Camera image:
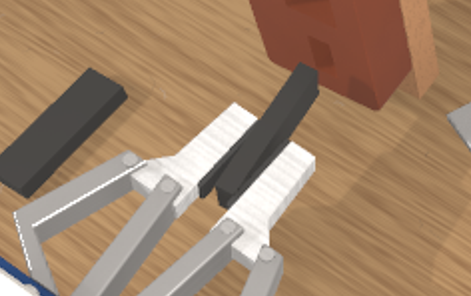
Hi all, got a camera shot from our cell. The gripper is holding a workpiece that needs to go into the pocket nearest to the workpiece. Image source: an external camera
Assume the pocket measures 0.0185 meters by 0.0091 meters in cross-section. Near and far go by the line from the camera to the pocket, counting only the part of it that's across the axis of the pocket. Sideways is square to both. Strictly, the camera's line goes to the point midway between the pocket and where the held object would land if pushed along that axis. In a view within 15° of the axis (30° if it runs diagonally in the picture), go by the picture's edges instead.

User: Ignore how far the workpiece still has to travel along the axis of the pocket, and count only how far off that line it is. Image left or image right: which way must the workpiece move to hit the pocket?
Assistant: Image left

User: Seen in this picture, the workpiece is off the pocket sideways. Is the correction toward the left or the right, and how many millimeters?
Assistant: Toward the left, 1.1 mm

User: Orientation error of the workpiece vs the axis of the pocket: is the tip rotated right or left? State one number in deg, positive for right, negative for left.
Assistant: -4

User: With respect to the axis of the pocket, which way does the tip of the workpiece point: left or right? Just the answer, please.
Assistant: left

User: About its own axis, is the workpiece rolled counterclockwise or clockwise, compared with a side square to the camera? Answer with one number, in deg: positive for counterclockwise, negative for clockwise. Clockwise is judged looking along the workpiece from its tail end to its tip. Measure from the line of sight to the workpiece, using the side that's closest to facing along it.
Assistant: 17

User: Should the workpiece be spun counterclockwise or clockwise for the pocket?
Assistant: Counterclockwise

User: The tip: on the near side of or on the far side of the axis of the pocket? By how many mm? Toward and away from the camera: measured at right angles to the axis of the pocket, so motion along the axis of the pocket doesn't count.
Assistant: far side, 0.7 mm

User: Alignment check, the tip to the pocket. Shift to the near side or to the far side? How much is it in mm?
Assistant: near side, 0.7 mm

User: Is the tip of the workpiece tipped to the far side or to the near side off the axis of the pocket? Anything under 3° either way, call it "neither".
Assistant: neither

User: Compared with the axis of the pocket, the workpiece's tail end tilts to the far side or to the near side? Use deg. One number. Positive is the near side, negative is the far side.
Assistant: -1
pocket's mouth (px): x=322, y=57
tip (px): x=309, y=78
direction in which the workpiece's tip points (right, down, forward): [0.45, -0.79, 0.41]
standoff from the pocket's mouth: 8.8 mm
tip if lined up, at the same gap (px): x=307, y=75
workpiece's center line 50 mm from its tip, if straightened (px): x=218, y=188
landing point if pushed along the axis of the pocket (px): x=324, y=59
